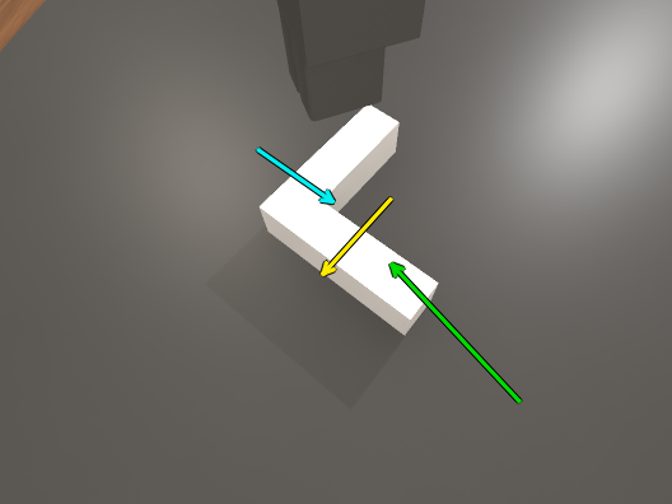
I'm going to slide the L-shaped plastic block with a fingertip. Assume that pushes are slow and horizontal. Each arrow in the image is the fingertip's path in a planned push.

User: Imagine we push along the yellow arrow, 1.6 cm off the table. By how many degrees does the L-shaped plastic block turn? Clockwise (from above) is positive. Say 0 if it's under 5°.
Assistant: 30
